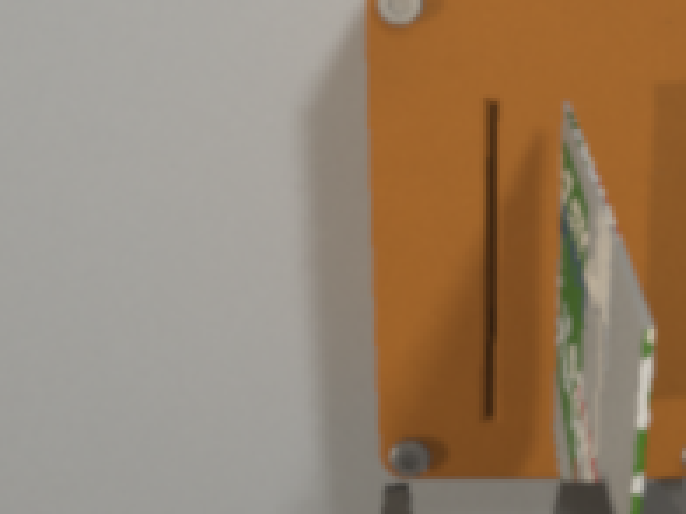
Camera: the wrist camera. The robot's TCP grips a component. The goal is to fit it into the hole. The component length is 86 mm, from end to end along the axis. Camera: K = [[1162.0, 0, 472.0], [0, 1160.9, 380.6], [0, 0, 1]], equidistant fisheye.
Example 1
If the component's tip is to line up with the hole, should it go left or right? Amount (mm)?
left, 10.8 mm
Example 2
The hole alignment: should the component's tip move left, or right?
left
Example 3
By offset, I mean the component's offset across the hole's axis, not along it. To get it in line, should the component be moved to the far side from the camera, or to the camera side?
To the far side from the camera, 0.9 mm.
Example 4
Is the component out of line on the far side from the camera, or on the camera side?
On the camera side, 0.9 mm.
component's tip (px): x=561, y=273
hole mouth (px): x=491, y=269
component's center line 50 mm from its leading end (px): x=591, y=423
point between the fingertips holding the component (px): x=607, y=508
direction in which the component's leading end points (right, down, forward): [0.00, -0.43, 0.90]
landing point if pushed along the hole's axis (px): x=557, y=255
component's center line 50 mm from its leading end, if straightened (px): x=591, y=423
